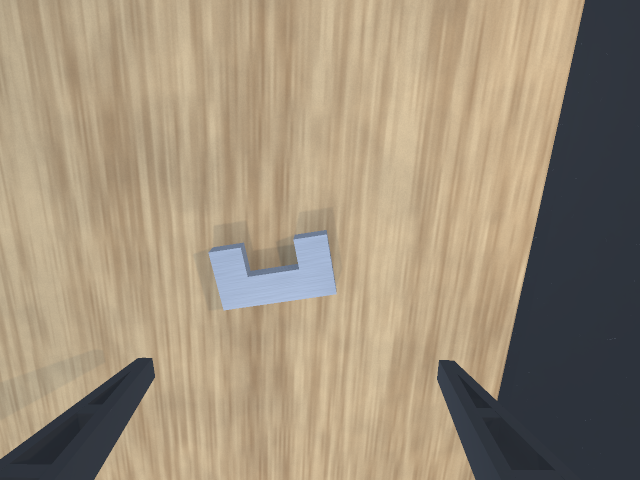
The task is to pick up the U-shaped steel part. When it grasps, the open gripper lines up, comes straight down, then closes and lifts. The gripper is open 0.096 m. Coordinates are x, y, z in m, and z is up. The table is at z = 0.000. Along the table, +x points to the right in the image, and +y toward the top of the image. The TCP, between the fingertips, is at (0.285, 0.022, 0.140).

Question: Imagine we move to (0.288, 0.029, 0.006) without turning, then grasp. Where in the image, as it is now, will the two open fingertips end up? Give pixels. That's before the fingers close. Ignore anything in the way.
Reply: (241, 234) and (387, 234)

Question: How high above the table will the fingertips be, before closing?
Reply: 0.006 m

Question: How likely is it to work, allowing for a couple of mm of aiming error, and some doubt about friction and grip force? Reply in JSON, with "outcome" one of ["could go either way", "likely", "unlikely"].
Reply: {"outcome": "could go either way"}

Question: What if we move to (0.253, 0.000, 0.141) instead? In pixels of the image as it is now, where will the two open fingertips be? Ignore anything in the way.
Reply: (70, 421) and (339, 423)

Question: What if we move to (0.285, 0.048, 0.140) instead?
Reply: (143, 298) and (445, 300)

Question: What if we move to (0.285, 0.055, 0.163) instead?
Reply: (100, 311) and (473, 314)
